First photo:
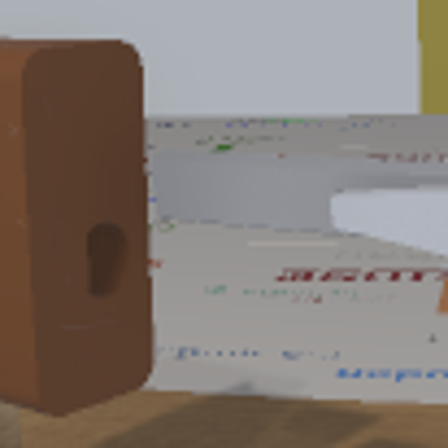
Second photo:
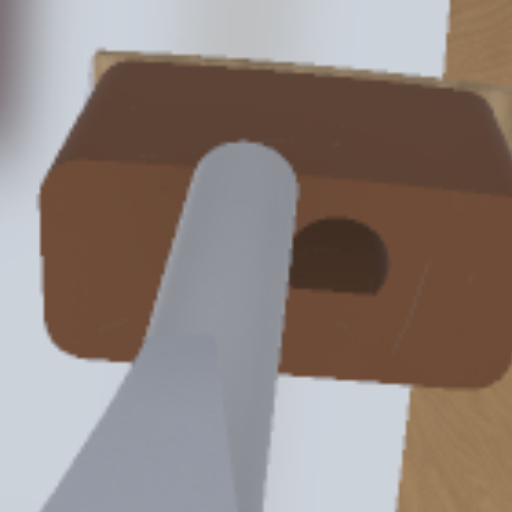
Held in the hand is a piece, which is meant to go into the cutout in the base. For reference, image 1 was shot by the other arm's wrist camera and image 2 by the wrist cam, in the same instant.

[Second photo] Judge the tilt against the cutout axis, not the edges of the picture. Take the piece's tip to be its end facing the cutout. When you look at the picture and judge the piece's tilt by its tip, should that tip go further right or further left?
The tip should go further left.
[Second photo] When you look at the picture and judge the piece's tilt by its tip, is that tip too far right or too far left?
The tip is too far right.
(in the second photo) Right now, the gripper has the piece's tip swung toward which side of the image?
Right
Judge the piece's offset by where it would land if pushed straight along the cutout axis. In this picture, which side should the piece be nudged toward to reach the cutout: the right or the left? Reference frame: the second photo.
It should be nudged toward the right.
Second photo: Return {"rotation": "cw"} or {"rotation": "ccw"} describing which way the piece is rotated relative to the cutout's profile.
{"rotation": "ccw"}
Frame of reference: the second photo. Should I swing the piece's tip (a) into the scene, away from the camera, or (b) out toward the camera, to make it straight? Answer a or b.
a
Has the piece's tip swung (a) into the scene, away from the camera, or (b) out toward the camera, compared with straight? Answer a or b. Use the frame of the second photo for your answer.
b
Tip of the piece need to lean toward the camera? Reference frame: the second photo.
No
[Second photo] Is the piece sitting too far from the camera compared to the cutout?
No
